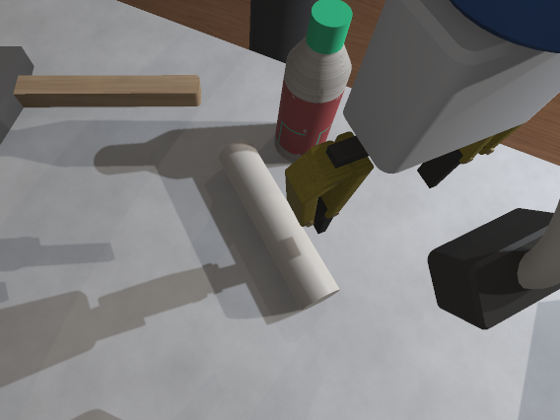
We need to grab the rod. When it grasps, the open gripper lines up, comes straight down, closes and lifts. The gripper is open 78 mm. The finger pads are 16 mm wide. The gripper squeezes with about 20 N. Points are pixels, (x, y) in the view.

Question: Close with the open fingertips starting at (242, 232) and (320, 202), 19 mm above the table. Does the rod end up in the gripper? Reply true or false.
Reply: true
